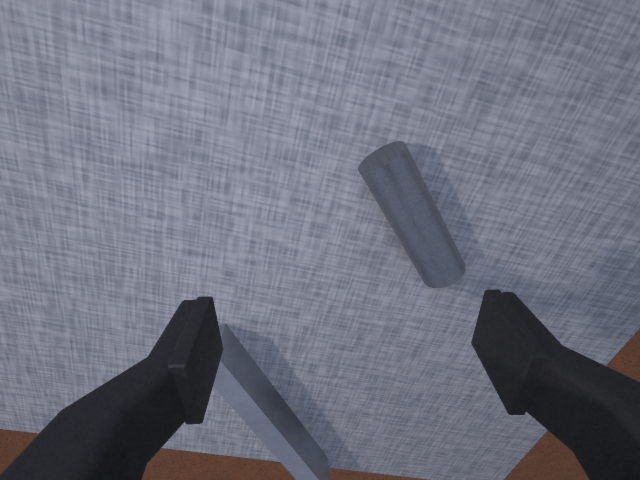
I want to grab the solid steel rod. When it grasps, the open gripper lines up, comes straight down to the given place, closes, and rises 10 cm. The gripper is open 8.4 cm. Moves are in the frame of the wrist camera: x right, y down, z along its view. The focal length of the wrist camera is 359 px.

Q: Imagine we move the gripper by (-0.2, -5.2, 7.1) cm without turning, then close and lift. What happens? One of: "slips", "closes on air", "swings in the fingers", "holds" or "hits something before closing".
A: hits something before closing
